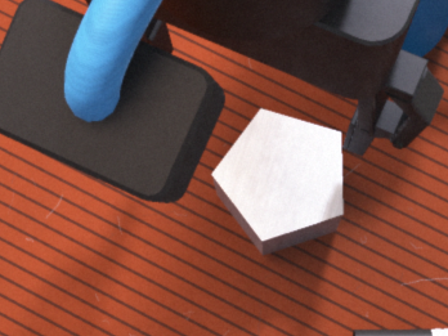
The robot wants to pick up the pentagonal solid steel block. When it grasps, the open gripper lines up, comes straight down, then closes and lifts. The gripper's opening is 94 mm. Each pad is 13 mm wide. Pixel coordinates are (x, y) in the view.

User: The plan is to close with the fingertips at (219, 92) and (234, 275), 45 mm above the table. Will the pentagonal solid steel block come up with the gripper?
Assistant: No.
